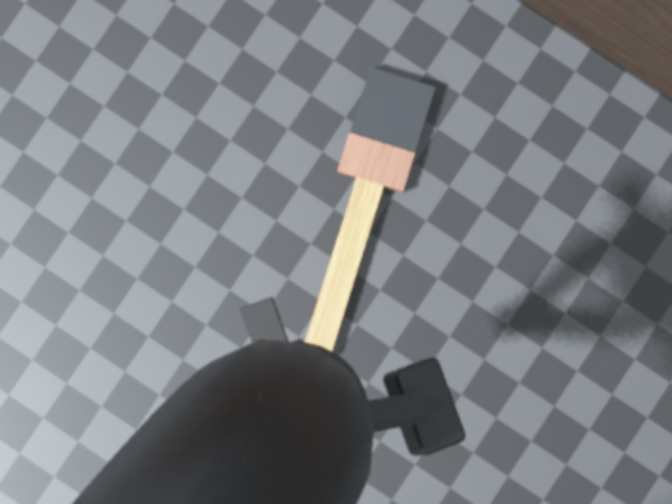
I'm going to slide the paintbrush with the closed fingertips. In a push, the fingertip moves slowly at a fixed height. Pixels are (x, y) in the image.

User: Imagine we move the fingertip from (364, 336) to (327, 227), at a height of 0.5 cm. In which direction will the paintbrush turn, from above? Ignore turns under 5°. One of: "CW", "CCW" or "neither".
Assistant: CW
